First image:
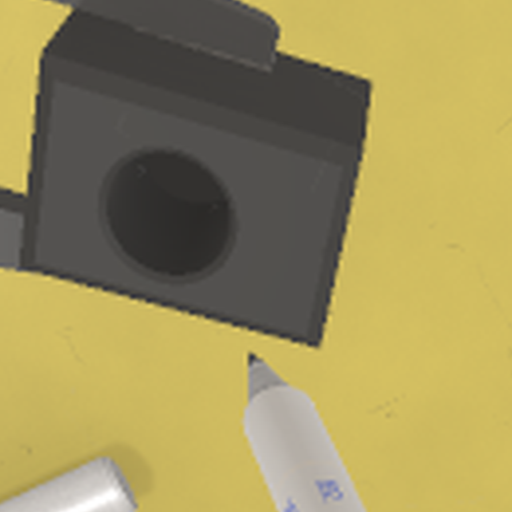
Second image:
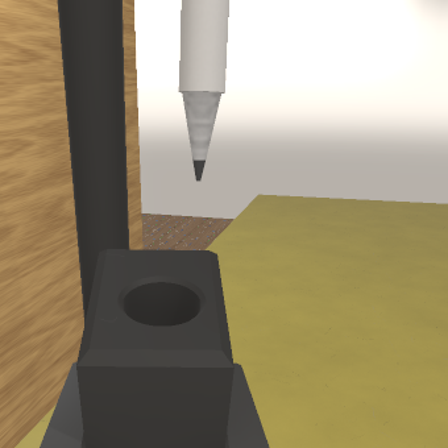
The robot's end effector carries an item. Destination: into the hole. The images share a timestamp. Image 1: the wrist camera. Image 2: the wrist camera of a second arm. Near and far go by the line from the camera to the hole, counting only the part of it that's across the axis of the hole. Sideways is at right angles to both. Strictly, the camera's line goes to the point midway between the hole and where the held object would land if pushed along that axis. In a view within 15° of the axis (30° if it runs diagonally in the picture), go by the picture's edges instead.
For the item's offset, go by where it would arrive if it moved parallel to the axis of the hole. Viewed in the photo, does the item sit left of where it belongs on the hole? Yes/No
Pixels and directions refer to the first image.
No

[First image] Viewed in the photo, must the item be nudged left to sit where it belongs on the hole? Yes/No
Yes

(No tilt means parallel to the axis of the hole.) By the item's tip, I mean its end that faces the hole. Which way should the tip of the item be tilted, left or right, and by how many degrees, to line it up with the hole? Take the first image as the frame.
Right, 17 degrees

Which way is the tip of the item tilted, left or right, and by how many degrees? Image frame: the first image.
Left, 17 degrees

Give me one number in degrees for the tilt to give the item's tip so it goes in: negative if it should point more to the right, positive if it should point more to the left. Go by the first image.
-17°

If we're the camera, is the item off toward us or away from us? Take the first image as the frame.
away from us
